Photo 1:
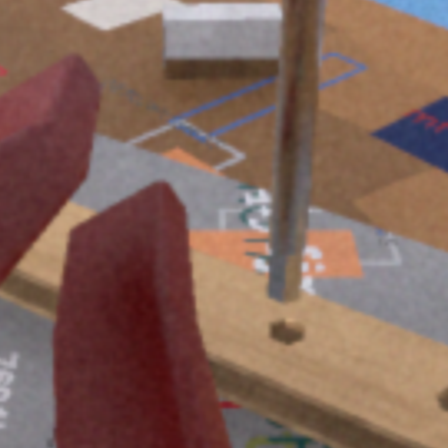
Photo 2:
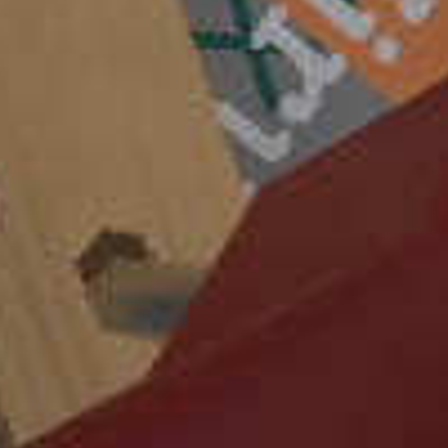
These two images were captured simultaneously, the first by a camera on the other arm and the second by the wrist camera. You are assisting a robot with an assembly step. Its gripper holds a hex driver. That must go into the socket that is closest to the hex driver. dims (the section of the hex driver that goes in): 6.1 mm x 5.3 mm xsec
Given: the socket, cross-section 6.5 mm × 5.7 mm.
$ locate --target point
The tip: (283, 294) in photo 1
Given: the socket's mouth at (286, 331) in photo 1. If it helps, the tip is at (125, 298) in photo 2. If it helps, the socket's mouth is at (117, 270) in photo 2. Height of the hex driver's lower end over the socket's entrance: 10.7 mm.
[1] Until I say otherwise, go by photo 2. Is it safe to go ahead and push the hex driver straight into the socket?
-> No. Roll the hex driver 4° counterclockwise, as seen from its tail end. Move the hex driver 2 mm toward the top of the picture and 3 mm to the far side. Then guide it straight in.
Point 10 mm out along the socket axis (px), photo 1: (290, 285)
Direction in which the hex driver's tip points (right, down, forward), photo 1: [0.00, 0.87, 0.49]
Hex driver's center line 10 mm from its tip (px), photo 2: (172, 304)
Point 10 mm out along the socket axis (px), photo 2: (162, 274)
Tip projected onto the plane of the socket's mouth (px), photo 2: (78, 292)
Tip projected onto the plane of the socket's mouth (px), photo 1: (280, 343)
